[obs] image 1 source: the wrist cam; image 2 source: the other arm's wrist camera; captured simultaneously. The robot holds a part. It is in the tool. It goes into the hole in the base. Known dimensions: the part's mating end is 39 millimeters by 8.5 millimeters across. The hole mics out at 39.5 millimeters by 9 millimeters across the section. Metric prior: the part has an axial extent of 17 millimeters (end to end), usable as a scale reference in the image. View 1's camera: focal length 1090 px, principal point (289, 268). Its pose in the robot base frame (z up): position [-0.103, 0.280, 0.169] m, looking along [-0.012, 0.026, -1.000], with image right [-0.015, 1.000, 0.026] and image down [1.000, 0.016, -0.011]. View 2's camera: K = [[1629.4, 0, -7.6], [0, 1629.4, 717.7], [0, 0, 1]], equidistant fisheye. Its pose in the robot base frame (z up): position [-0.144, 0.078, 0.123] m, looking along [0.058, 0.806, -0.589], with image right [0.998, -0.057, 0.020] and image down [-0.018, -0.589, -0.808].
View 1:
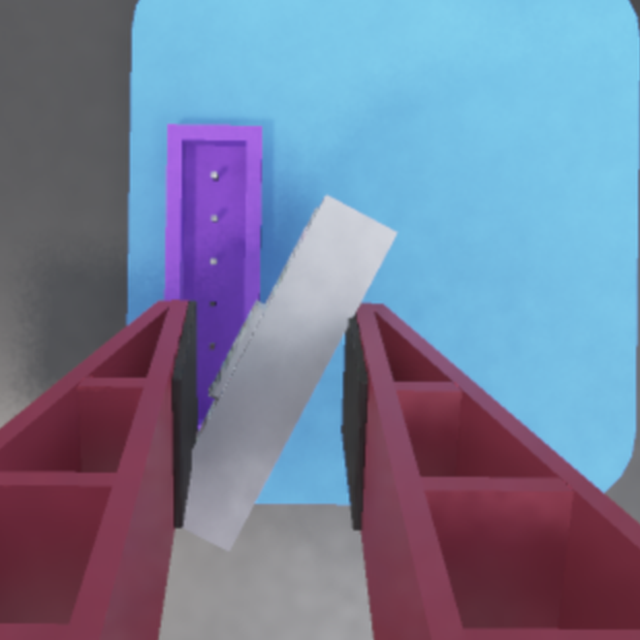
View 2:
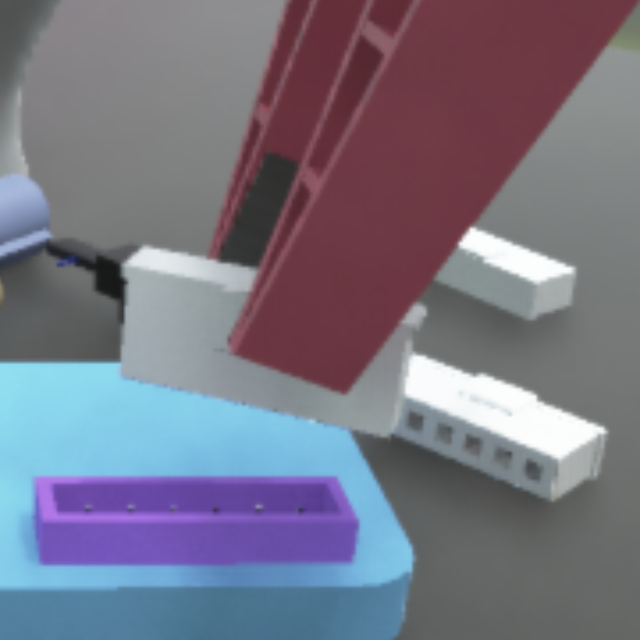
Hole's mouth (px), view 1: (212, 282)
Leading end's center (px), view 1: (273, 358)
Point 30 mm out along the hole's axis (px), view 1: (200, 283)
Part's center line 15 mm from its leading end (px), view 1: (277, 371)
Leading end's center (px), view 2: (259, 397)
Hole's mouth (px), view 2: (196, 497)
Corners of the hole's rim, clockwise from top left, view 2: (50, 482), (326, 483), (341, 514), (56, 514)
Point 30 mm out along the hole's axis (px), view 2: (214, 294)
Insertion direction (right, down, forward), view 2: [-0.02, 0.81, 0.59]
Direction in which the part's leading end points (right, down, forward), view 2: [-0.05, 0.82, 0.58]
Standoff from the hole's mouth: 11 mm
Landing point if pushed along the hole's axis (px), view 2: (251, 469)
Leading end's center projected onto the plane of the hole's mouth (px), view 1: (272, 352)
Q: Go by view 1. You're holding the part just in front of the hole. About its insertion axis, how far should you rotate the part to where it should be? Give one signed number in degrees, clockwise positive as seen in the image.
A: -27°
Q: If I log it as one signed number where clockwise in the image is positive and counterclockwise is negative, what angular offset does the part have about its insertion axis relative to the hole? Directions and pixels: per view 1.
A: 27°
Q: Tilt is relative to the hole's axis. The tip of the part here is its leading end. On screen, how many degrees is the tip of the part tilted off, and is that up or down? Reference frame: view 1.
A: 2°, up
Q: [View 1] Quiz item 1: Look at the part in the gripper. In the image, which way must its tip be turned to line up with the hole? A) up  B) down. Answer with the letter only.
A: B
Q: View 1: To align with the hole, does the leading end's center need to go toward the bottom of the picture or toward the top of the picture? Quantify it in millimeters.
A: Up, 10 mm
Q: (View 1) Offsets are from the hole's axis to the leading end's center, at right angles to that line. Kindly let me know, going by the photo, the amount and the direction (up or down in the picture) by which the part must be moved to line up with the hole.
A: Up, 10 mm
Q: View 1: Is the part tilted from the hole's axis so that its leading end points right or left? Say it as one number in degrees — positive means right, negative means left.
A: -1
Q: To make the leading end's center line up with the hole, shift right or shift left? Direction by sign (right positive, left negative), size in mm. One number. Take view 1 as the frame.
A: -8
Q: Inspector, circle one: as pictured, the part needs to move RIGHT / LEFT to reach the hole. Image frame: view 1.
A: Left
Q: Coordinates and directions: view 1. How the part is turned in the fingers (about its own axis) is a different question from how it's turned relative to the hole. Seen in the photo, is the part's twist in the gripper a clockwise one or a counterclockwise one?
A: It's a clockwise twist.
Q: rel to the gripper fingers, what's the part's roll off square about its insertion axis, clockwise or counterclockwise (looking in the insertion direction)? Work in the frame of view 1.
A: clockwise
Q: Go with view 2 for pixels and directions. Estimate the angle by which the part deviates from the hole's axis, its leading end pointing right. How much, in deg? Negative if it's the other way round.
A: -1
